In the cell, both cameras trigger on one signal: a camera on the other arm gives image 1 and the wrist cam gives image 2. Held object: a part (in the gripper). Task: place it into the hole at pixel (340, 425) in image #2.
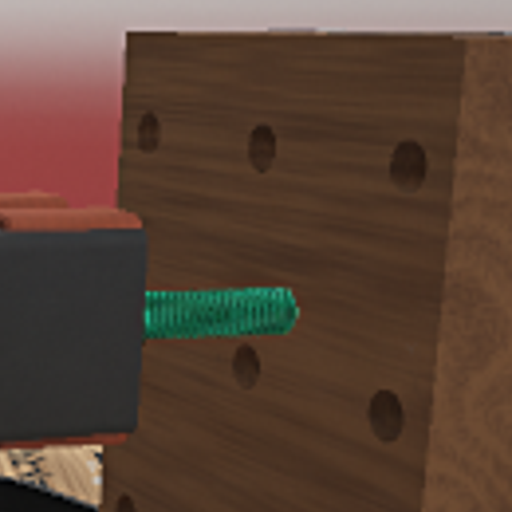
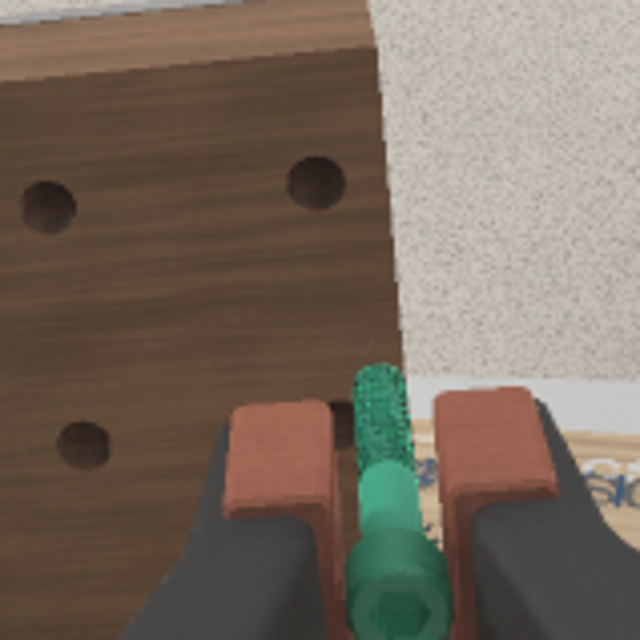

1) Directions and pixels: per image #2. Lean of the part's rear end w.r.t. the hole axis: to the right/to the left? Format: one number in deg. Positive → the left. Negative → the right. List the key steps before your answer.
Tip at [379, 386]
30 mm back along its center line: [393, 547]
If it were straight, that would be at [400, 547]
The difference has a component of 6.1 px to the left
At about 11.02 px/mm, that's 6.1 / 11.02 = 0.6 mm
Its rear end leans asin(0.6 / 30) = 1° that way, so its tip points to the right
Answer: 1
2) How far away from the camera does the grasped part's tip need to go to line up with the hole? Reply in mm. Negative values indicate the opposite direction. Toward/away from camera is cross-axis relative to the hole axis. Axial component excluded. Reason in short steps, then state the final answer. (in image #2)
Image #2: tip at [379, 386], hole at [340, 425]
Image #1: tip at [284, 310], hole at [385, 416]
Let g be the gap along the axis, d the offset away from image #2's camera, and s the offset to the right in image #2
s ≈ 5.0 mm
In image #2 it looks -3.9 mm out along the axis: 0.5 g + 0.87 d - 0.02 s = -3.9
In image #1 it looks 10.5 mm out along the axis: 0.81 g + 0.15 d - 0.57 s = 10.5
Solving: g = 19.3 mm, d = -15.5 mm
Answer: 15.5
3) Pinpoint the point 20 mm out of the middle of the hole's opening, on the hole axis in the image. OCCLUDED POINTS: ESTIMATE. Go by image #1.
[248, 423]
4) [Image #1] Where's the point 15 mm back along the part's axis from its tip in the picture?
[172, 314]
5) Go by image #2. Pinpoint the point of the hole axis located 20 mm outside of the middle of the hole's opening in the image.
[347, 515]
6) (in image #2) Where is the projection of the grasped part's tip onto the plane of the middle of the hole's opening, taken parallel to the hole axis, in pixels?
[369, 309]
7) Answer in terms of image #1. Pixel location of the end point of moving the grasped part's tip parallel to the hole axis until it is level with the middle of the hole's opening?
[421, 305]
